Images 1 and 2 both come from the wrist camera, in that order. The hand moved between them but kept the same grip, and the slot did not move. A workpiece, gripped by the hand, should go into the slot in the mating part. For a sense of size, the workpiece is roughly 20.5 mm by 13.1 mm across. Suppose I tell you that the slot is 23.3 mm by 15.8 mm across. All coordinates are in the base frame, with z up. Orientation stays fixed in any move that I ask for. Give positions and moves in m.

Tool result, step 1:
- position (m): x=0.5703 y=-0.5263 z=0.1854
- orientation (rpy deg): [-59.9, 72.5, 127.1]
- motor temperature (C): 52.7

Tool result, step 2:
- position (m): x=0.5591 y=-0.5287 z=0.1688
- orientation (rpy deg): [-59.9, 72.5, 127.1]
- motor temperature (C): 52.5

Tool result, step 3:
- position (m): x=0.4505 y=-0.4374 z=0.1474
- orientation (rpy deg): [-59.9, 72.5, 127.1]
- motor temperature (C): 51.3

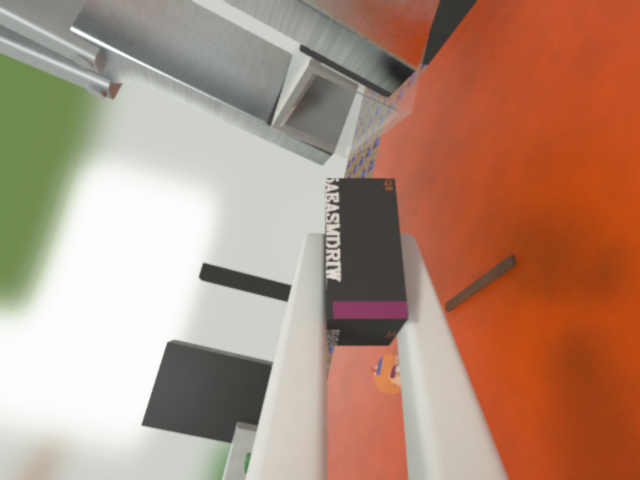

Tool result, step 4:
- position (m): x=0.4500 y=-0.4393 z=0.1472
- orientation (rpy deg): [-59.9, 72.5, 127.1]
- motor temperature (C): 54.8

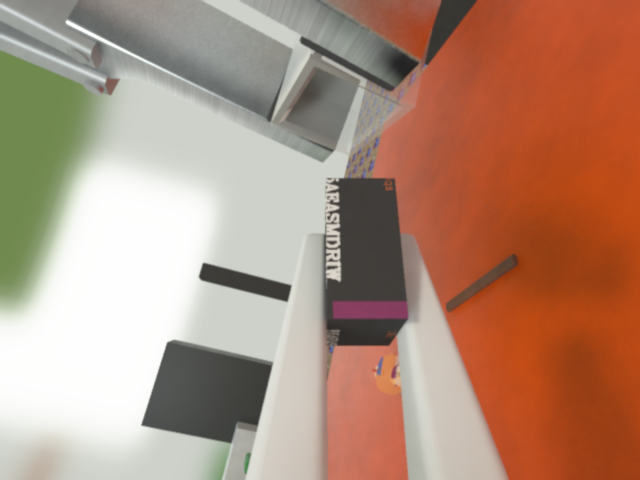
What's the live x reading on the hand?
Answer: 0.4500 m
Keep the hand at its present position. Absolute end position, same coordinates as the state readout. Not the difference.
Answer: x=0.4500 y=-0.4393 z=0.1472
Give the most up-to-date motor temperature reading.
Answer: 54.8 C
